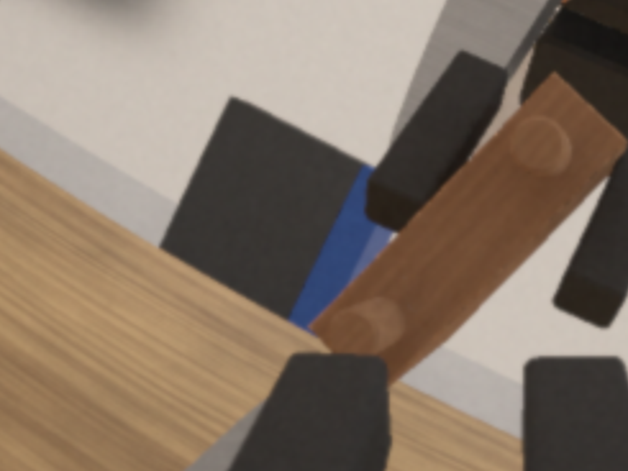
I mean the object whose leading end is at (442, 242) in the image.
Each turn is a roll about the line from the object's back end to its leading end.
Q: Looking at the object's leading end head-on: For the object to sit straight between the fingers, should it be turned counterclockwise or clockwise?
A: Counterclockwise
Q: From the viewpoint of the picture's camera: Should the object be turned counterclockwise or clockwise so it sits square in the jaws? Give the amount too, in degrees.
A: Counterclockwise, 20°
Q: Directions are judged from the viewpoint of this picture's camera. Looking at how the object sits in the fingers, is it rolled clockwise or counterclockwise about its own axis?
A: Clockwise
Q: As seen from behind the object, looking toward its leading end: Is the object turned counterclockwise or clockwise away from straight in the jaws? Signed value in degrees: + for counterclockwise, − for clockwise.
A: 20
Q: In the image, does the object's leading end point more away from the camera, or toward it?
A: Toward
